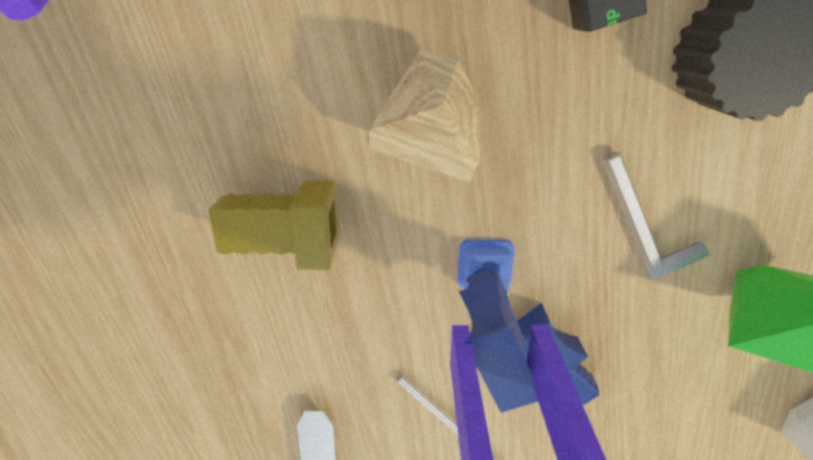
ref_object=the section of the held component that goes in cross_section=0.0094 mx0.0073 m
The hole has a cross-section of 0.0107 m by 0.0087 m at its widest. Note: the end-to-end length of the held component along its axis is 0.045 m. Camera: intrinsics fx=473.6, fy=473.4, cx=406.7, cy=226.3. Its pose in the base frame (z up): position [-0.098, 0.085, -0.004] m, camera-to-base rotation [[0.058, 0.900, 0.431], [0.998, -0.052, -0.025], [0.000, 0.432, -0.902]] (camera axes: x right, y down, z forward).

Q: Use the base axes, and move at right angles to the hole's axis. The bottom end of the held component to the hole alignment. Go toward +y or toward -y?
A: +y

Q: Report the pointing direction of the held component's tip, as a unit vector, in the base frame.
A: [0.00, 0.03, -1.00]

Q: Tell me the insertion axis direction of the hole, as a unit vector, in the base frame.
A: [0.00, 0.00, -1.00]
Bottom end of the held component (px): [484, 278]

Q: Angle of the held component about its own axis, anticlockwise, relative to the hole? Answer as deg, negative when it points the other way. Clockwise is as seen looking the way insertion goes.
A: 25.0

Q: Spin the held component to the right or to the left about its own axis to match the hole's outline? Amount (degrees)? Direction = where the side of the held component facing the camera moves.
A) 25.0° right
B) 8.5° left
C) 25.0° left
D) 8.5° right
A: A
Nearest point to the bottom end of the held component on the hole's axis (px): [489, 278]
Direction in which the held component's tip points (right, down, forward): [0.03, -0.43, 0.90]
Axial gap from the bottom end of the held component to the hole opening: 1.9 mm

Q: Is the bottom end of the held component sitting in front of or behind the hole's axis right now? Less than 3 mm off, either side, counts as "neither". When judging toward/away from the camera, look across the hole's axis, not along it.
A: neither

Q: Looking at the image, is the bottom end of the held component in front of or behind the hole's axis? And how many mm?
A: 0.5 mm in front
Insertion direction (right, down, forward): [0.00, -0.43, 0.90]

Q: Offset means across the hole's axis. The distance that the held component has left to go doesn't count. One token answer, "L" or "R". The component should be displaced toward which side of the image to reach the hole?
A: R

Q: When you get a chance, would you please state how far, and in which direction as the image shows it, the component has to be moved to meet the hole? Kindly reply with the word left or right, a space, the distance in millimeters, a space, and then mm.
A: right 1.5 mm
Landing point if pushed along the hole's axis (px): [484, 275]

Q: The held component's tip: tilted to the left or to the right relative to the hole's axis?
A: Right

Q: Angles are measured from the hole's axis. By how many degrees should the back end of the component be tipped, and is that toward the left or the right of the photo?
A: 1.9°, toward the right.
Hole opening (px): [488, 275]
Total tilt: 2.0°
